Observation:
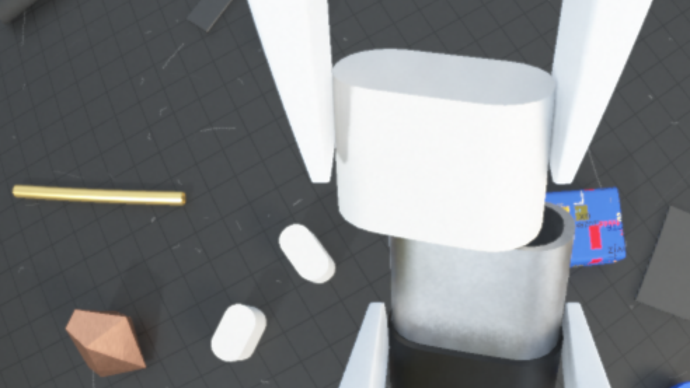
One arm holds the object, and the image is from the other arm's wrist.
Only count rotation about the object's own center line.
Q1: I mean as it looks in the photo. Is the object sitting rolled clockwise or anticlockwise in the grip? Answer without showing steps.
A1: clockwise
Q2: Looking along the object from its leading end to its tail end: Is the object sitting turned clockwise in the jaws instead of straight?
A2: no
